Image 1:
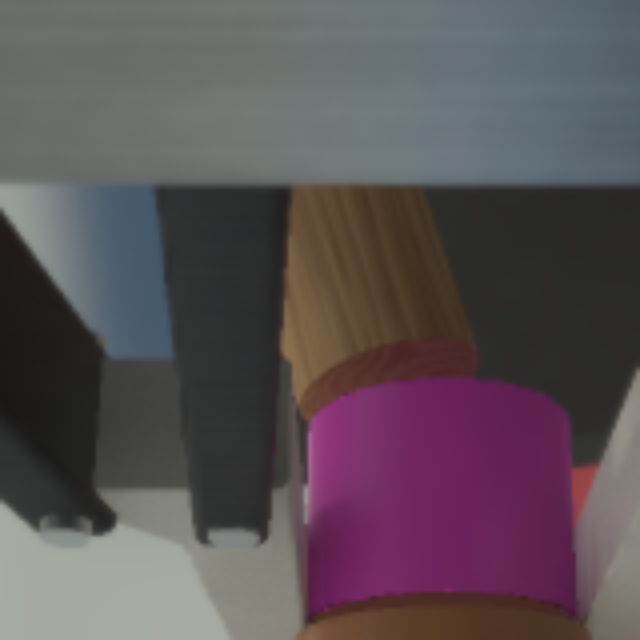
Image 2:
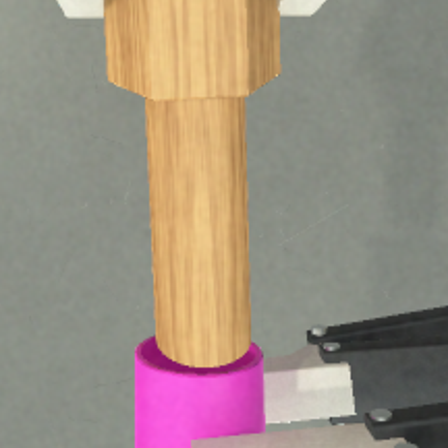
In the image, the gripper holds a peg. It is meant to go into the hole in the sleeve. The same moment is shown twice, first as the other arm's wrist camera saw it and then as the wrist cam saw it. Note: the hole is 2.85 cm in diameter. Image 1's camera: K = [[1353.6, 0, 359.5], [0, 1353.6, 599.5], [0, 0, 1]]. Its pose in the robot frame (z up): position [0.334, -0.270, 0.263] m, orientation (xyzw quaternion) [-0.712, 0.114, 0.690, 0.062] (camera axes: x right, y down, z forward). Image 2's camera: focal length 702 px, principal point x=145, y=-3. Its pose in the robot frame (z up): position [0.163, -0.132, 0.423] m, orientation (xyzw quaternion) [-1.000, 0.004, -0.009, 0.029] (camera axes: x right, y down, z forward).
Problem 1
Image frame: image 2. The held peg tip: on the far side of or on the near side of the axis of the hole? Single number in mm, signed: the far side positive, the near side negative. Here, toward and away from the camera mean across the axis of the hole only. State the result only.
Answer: -6.0

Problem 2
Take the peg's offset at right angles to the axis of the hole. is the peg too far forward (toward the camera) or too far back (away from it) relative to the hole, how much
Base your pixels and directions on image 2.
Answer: too far forward, 6.0 mm

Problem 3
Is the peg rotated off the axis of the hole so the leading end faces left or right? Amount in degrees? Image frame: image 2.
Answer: right, 1°

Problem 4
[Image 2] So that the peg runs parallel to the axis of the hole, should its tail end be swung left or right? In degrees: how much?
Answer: right, 1°

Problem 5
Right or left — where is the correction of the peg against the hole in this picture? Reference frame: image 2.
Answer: Left

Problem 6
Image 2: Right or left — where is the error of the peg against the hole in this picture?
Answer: Right

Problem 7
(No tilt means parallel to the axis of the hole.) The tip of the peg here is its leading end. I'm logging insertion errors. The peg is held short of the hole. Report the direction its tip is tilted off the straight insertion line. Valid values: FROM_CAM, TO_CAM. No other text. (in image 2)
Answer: FROM_CAM

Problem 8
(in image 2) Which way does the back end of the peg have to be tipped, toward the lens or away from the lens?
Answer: Away from the lens
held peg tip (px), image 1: x=388, y=385
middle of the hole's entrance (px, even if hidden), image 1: x=438, y=428
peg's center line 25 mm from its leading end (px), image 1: x=335, y=212
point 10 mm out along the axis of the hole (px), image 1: x=437, y=353
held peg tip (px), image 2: x=203, y=336
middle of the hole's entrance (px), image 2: x=198, y=350
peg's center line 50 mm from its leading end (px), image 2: x=196, y=136
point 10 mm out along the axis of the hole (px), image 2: x=197, y=308
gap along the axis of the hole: 5.3 mm
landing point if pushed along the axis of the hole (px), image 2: x=203, y=359
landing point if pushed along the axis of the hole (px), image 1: x=389, y=426
